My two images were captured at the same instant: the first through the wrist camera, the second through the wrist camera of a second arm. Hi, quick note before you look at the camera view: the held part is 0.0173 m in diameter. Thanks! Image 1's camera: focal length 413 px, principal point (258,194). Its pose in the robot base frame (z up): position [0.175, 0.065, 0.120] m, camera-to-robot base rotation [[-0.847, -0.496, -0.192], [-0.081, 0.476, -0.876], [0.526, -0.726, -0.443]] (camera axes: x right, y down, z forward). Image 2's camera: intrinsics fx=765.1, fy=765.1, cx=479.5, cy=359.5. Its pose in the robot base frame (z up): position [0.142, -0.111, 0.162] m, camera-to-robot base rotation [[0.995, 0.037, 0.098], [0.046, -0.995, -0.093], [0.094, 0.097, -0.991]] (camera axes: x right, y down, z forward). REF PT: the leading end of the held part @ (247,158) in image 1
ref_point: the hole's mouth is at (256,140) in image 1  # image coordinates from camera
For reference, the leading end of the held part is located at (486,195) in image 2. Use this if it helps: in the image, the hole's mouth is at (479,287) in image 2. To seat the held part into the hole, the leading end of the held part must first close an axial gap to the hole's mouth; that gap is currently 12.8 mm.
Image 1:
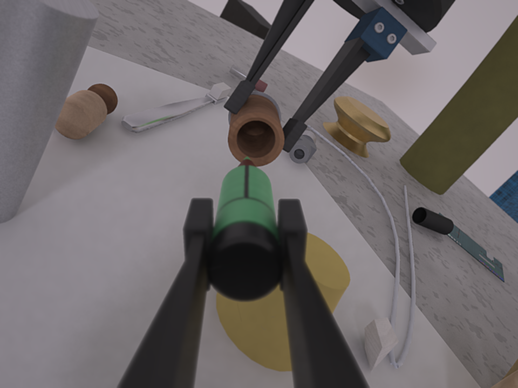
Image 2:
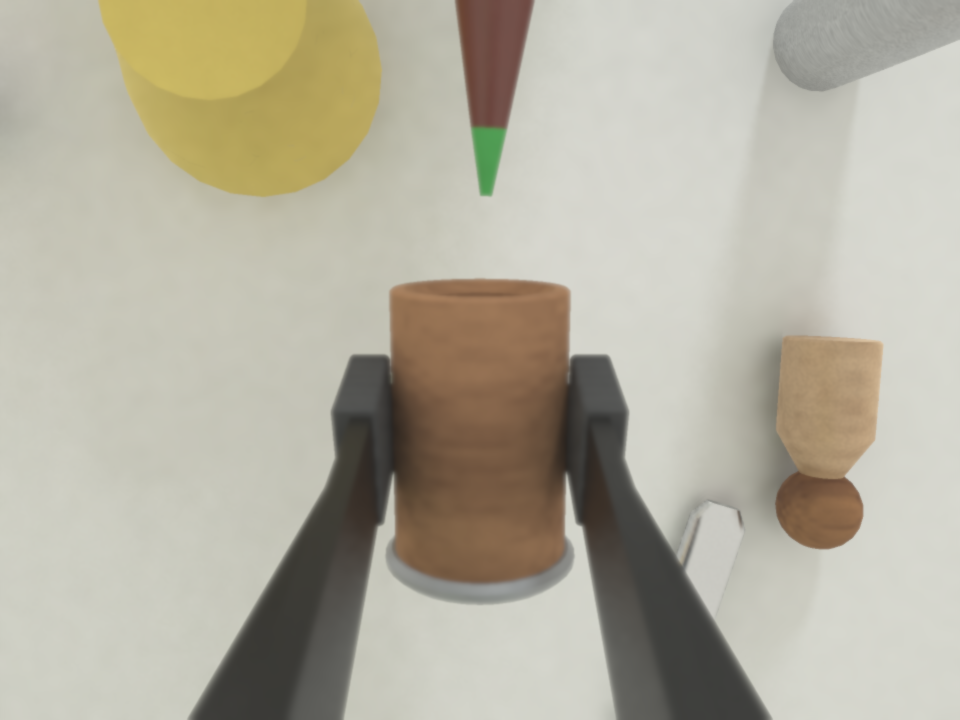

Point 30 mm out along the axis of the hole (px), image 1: (257,164)
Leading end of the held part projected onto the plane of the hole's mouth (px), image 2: (485,283)
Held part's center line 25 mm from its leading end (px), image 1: (246,177)
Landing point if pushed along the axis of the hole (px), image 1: (247,148)
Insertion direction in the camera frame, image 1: [-0.03, -0.42, 0.91]
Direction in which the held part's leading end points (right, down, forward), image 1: [-0.02, -0.36, 0.93]
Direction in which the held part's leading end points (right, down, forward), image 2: [-0.04, 0.97, 0.25]
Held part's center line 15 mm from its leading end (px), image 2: (490,87)
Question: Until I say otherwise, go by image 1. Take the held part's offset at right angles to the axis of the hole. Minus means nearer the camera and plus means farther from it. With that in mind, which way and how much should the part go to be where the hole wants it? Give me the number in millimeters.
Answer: -3.9 mm
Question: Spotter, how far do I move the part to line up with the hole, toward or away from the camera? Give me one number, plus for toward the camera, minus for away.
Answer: +3.9 mm
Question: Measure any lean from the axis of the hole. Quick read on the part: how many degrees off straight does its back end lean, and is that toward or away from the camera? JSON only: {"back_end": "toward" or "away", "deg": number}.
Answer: {"back_end": "toward", "deg": 4}
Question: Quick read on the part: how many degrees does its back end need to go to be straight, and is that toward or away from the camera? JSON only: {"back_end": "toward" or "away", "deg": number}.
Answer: {"back_end": "away", "deg": 4}
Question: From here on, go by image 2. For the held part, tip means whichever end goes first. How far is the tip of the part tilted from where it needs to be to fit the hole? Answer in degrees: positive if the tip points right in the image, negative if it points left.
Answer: -2°
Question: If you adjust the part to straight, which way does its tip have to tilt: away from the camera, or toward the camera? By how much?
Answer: Toward the camera, 3 degrees
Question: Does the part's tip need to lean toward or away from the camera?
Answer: It needs to lean toward the camera.
